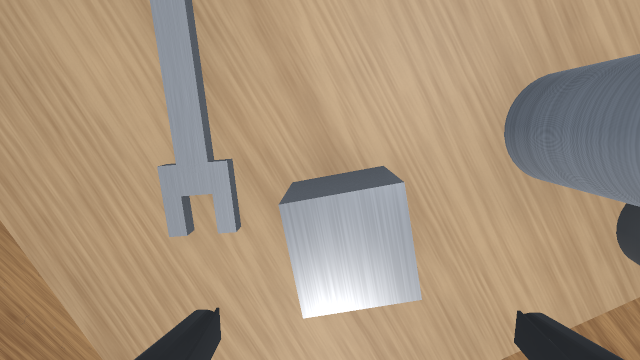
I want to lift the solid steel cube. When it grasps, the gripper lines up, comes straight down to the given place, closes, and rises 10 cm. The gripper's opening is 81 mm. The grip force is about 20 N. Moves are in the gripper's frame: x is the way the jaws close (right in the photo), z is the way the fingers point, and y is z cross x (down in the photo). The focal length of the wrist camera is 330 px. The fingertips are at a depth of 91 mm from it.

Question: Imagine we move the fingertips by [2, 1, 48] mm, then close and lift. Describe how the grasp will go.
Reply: The fingers miss it, and close on air.

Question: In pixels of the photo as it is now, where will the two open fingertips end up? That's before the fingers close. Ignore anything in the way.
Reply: [261, 258] and [455, 259]

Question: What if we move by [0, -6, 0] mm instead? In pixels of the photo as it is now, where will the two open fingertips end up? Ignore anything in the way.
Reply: [219, 303] and [517, 306]

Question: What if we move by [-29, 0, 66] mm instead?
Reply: [206, 240] and [375, 240]

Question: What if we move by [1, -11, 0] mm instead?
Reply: [221, 287] and [522, 289]

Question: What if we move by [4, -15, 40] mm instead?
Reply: [263, 227] and [472, 228]

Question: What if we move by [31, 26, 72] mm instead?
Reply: [330, 285] and [493, 286]

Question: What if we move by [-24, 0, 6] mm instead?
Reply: [149, 309] and [421, 312]

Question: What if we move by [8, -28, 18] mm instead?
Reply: [259, 209] and [517, 210]

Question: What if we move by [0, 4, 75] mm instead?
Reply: [269, 241] and [430, 242]
